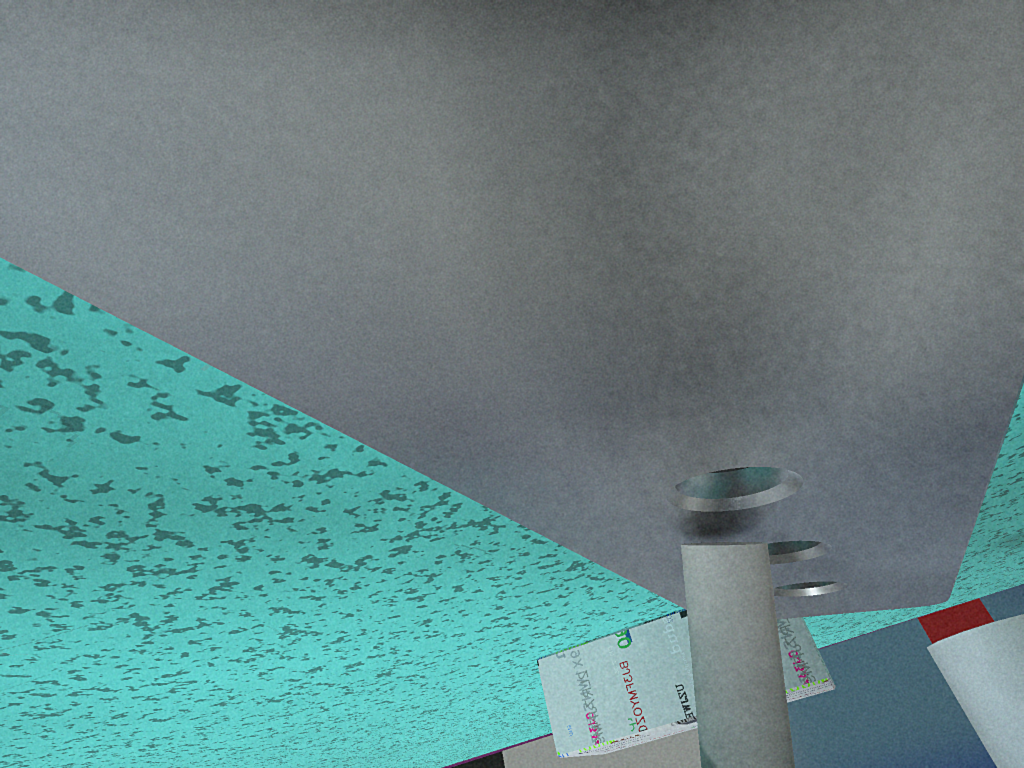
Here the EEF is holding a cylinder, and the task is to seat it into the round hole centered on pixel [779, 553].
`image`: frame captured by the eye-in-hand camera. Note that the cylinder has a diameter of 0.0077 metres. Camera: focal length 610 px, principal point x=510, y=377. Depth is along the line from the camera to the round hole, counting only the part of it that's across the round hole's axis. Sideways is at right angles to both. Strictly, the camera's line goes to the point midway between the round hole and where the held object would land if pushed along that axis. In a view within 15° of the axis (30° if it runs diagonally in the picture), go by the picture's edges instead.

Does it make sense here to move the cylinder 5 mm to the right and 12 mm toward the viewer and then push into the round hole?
No. That move goes the wrong way. Swing the cylinder's tail end 5° to the right and 16° toward the viewer, pivoting on its tip. Shift the cylinder 5 mm to the right and 12 mm away from the viewer. Then slide it straight in.
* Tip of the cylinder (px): x=723, y=543
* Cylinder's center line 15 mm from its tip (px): x=742, y=720
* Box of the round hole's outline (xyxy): [738, 543, 823, 563]
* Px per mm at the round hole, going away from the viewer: 2.1
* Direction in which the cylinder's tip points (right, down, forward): [-0.03, -0.97, 0.23]
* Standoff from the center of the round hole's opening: 1 mm
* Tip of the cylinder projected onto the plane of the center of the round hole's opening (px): x=720, y=530
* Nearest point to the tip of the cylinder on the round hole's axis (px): x=782, y=565
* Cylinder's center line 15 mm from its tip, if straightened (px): x=758, y=728
